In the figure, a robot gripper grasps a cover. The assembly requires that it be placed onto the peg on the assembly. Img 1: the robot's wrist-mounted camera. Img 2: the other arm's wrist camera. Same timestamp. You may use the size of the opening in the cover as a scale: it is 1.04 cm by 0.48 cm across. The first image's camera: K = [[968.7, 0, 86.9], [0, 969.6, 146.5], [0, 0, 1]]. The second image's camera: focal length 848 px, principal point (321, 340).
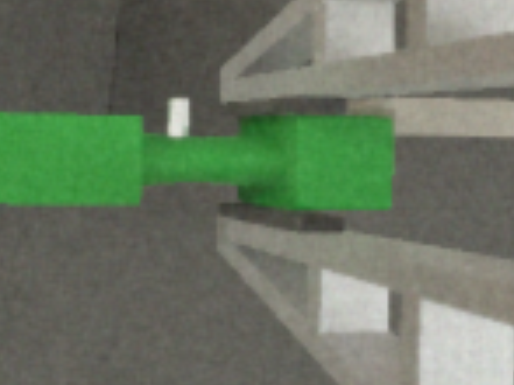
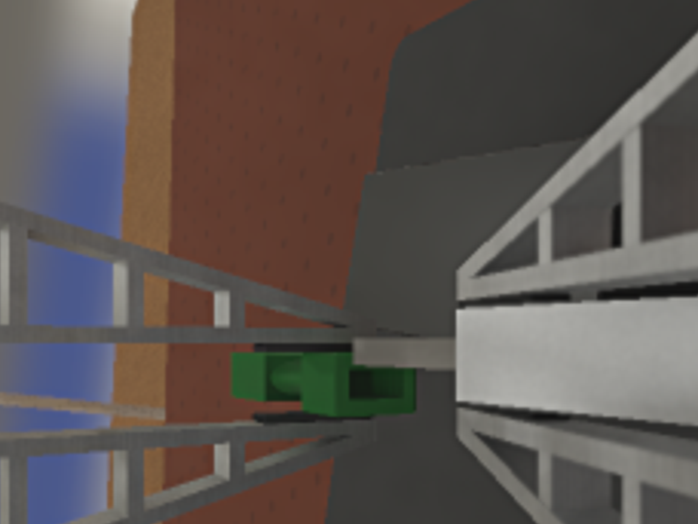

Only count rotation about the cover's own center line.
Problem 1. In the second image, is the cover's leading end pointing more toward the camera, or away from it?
toward
